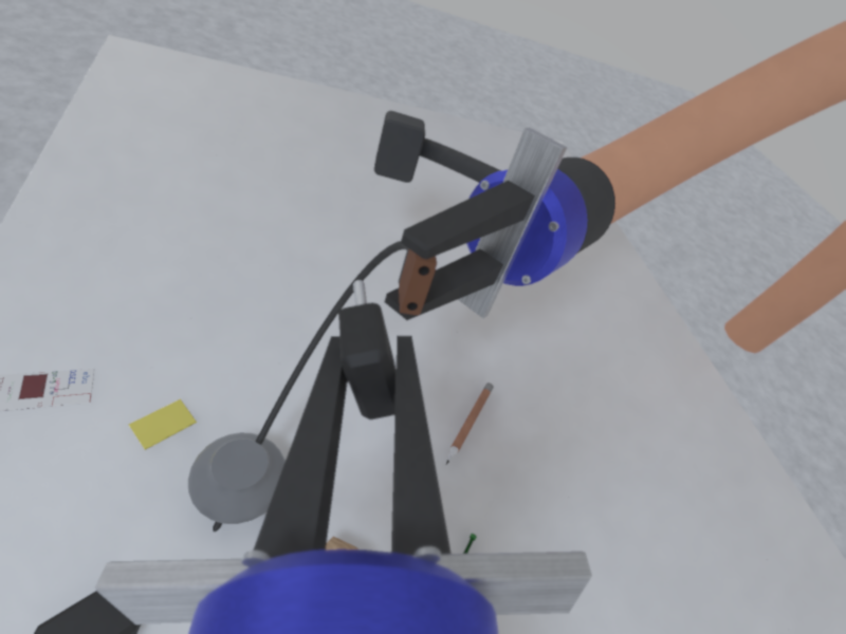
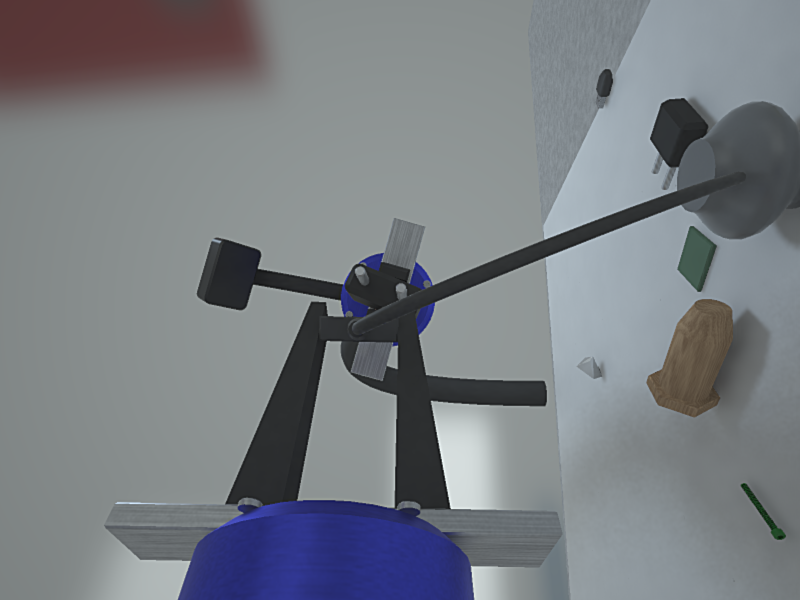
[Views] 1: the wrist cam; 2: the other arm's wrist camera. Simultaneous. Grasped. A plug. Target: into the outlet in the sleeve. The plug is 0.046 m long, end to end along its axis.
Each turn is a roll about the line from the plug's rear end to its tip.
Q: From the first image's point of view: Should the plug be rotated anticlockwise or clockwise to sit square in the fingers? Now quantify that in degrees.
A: clockwise, 7 deg
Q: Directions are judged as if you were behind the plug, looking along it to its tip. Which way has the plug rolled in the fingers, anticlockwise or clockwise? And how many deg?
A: anticlockwise, 7 deg
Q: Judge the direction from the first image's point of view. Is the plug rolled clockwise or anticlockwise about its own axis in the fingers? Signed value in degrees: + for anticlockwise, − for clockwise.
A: 7
